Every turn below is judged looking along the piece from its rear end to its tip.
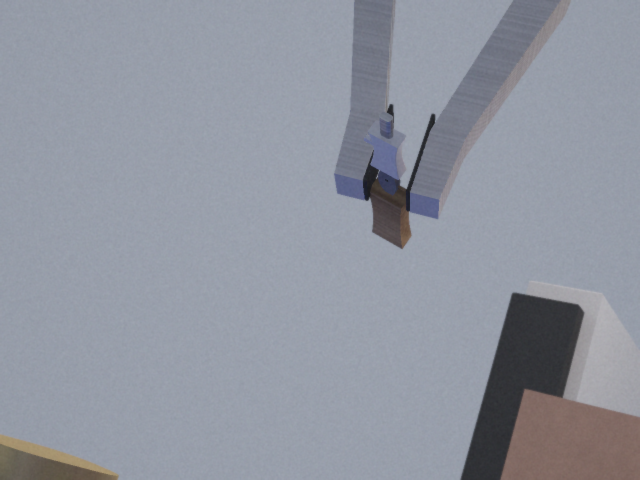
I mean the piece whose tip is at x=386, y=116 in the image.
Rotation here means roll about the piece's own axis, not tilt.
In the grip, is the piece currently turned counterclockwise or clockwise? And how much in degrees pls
Counterclockwise, 16°
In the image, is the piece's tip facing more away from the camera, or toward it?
Toward
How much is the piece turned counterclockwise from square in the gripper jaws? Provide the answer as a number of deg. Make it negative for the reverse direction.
16
